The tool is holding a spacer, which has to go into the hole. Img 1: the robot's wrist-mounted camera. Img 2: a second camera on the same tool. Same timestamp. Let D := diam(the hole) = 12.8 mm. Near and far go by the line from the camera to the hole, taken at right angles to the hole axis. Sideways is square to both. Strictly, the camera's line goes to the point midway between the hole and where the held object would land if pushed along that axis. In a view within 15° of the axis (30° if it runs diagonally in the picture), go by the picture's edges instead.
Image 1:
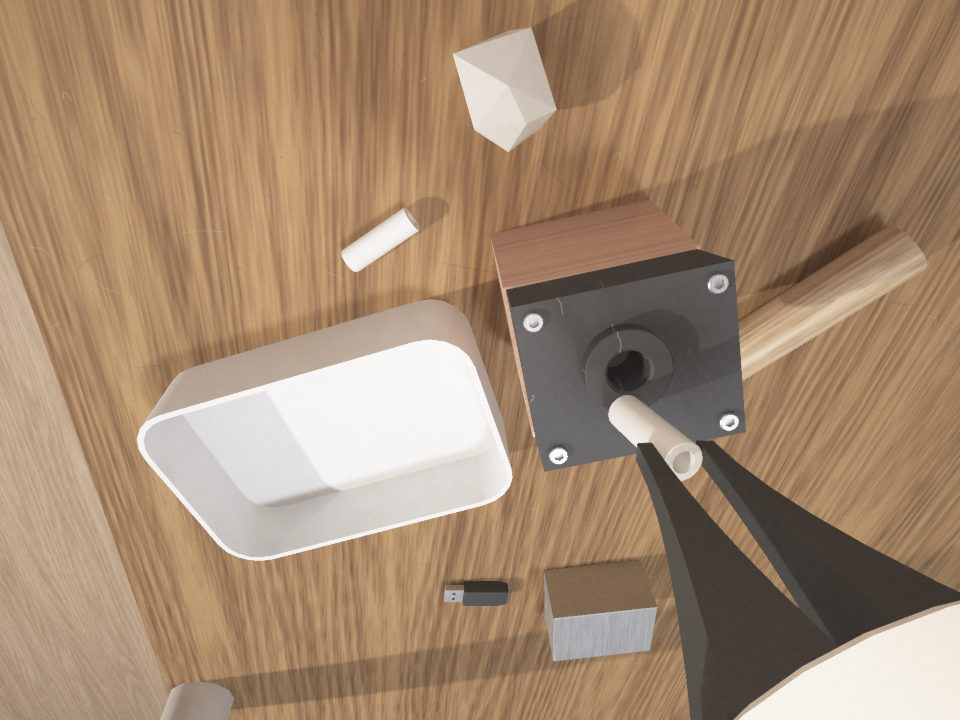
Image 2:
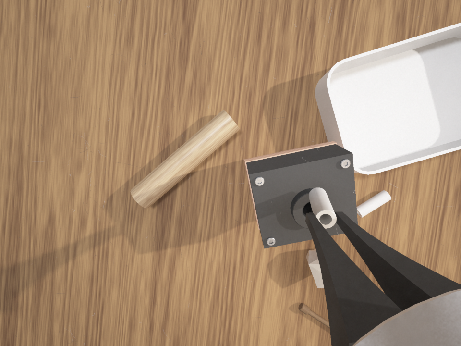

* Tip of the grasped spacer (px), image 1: (625, 411)
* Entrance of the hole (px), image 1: (629, 372)
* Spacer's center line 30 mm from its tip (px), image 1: (680, 459)
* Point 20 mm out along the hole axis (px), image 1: (650, 397)
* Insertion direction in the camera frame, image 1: [-0.02, -0.31, 0.95]
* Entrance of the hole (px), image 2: (313, 211)
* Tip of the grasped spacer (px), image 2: (317, 195)
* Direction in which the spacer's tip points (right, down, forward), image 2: [0.18, -0.30, 0.94]
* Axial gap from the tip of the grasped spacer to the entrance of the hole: 2 mm
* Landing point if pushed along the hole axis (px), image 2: (316, 194)
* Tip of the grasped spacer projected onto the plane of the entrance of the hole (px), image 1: (623, 408)
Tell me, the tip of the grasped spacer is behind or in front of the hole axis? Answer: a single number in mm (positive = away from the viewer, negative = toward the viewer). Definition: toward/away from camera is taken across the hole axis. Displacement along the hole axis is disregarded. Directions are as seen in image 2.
-8
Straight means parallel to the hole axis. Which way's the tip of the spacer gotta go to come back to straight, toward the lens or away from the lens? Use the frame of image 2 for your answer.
Toward
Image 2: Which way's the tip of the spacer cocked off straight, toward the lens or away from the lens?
Away
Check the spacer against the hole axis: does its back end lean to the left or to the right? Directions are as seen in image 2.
Left
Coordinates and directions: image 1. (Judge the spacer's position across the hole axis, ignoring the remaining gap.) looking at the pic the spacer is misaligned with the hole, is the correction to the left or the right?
to the right
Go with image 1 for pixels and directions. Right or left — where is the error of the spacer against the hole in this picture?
Left
